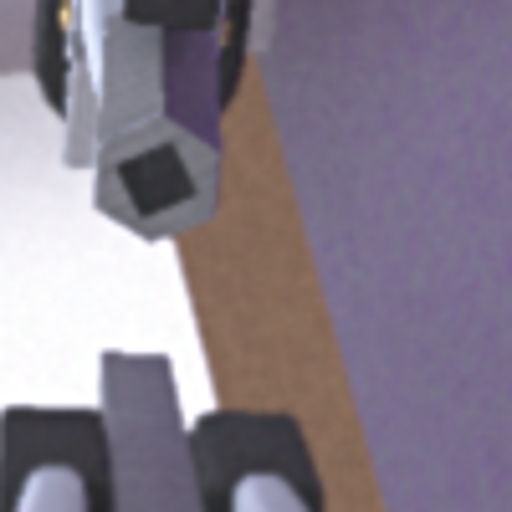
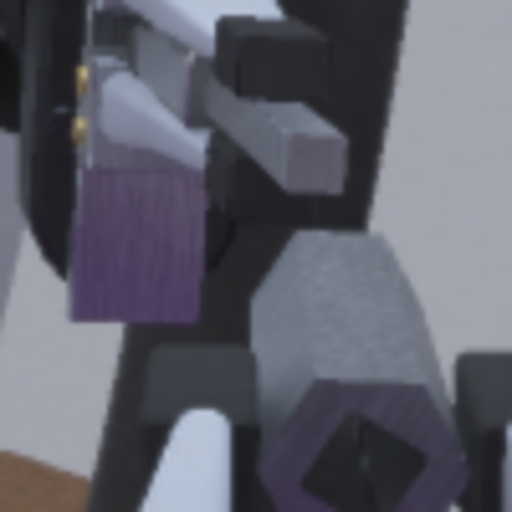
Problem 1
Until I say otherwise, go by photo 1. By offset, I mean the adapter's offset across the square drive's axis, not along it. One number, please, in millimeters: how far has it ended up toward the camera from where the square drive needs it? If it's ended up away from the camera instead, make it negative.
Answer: +7.3 mm
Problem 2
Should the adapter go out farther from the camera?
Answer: Yes
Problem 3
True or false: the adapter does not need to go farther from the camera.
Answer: False
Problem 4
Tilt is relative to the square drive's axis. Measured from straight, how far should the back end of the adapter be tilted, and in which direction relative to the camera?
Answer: 9°, away from the camera
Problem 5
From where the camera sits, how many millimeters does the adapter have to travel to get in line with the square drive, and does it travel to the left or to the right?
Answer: 5.8 mm, to the left
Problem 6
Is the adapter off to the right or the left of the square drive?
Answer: It's off to the right.
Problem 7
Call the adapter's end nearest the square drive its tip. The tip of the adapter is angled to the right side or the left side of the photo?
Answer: It is angled to the left side.
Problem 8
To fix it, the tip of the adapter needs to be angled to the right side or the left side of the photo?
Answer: It needs to be angled to the right side.
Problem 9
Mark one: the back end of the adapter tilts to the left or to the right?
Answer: right
